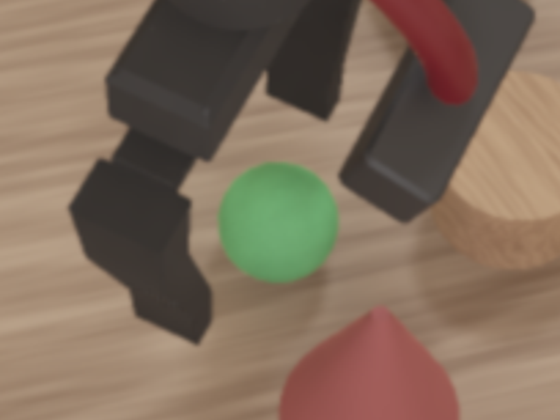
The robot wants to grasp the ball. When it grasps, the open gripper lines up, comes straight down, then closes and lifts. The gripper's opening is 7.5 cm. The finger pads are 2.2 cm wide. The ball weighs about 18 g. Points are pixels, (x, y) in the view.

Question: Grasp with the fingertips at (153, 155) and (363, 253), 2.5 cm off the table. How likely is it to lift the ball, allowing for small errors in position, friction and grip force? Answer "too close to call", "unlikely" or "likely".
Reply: too close to call
